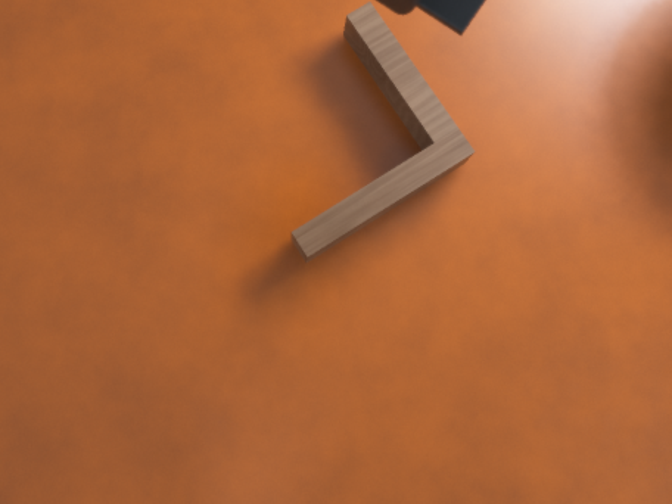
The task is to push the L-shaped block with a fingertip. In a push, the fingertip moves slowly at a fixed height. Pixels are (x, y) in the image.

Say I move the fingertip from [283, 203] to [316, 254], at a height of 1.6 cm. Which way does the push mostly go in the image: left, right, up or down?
down

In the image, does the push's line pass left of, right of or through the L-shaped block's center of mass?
Left of it

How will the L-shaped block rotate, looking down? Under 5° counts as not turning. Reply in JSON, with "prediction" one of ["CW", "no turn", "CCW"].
{"prediction": "CCW"}
